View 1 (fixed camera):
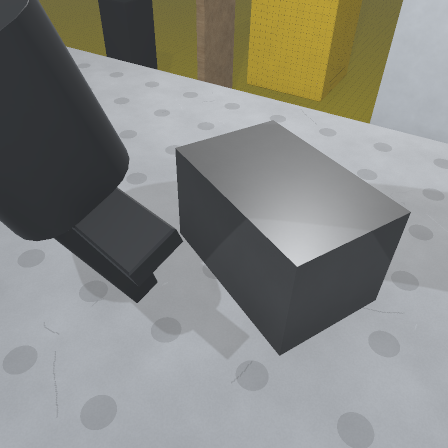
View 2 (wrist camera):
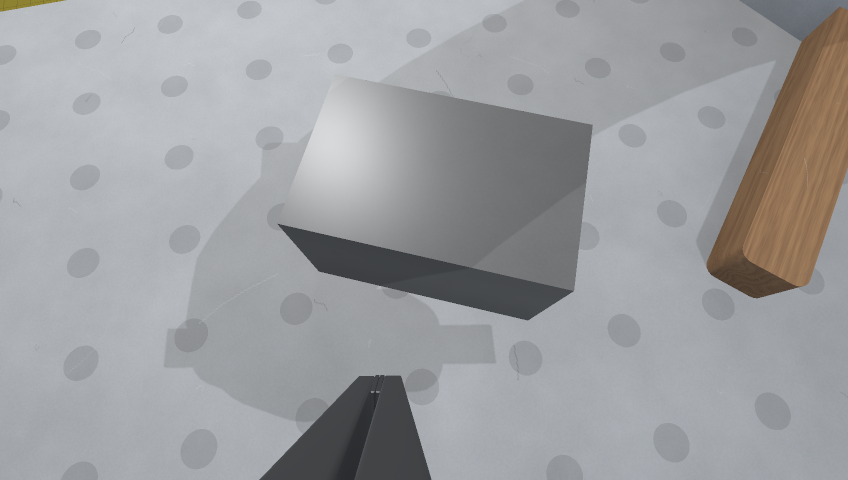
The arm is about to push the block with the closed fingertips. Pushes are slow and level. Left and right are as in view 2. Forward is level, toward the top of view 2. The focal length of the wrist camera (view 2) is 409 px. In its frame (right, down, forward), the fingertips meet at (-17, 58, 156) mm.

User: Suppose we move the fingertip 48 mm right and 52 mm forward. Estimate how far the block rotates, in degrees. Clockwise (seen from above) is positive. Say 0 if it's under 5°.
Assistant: -22

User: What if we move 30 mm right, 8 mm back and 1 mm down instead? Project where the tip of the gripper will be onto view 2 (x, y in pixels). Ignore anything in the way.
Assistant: (459, 415)

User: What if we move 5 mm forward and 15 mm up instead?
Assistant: (376, 376)

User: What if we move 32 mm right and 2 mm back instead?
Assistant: (464, 396)

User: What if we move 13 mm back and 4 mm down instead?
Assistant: (380, 427)
